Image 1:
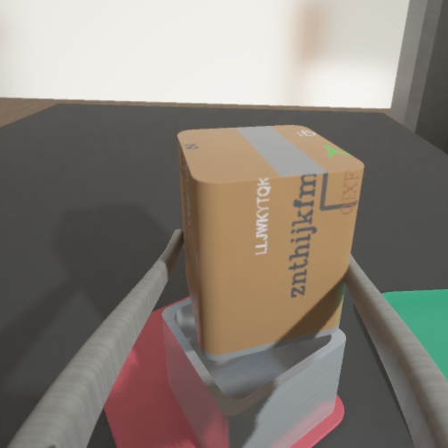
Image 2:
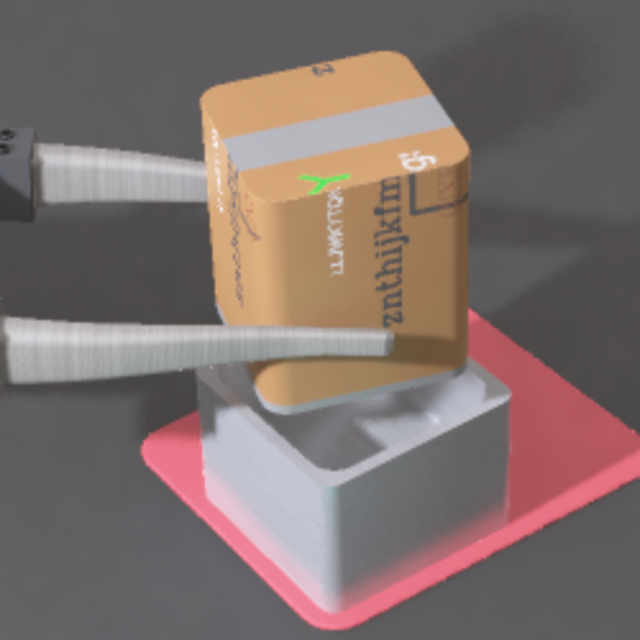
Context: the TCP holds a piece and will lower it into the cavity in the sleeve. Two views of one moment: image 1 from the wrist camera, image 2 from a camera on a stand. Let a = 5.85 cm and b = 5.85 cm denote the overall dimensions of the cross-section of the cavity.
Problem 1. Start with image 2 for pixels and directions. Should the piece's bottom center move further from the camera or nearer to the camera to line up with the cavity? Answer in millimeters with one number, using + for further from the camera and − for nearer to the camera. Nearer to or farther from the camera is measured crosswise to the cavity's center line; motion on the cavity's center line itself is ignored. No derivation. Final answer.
2
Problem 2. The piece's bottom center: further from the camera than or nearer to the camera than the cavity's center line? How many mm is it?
nearer, 2 mm
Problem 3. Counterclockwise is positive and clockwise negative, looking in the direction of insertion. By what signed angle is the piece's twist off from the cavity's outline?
-19°
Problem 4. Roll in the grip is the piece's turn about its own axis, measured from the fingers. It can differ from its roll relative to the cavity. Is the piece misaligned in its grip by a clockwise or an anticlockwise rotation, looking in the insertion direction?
Anticlockwise
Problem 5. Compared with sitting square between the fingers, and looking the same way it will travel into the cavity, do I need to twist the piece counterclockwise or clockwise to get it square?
clockwise
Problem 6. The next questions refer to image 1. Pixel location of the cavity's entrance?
(251, 324)
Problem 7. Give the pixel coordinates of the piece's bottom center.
(256, 296)
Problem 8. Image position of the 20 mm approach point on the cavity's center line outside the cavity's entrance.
(252, 291)
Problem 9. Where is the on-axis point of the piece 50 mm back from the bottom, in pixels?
(260, 197)
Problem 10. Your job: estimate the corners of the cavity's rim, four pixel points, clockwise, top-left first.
(169, 312), (264, 271), (338, 336), (231, 406)
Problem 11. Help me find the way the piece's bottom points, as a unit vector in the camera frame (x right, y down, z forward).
[-0.04, 0.92, 0.40]
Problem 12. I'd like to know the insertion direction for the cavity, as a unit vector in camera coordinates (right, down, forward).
[-0.04, 0.92, 0.40]
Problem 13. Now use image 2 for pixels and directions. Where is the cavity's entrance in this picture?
(349, 381)
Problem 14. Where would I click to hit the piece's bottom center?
(338, 333)
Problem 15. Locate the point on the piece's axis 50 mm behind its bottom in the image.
(333, 188)
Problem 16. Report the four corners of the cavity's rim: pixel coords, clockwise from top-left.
(207, 369), (369, 292), (498, 393), (328, 478)
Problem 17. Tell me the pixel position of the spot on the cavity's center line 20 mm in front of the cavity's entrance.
(348, 326)
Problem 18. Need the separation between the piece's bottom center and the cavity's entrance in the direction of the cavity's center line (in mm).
19 mm
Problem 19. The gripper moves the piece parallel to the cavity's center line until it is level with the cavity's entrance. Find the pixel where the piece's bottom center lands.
(340, 386)
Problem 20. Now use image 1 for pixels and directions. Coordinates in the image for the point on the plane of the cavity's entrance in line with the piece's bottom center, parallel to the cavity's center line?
(255, 328)
